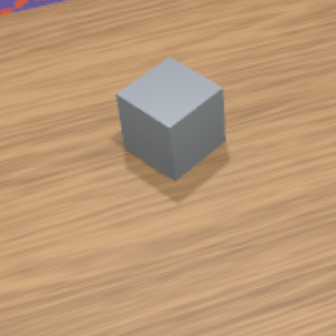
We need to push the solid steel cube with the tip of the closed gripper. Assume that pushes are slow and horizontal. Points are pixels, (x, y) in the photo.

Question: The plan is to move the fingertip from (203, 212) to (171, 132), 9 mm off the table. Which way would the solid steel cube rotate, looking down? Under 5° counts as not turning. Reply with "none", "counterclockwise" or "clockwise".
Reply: clockwise
